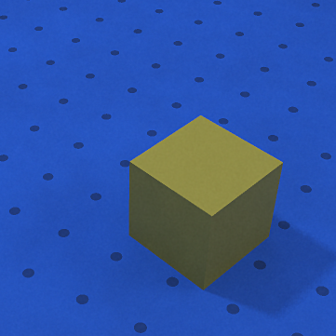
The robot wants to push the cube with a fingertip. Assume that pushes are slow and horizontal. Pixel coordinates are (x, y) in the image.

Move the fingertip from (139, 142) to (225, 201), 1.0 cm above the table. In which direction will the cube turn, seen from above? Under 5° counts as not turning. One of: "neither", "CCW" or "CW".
CW
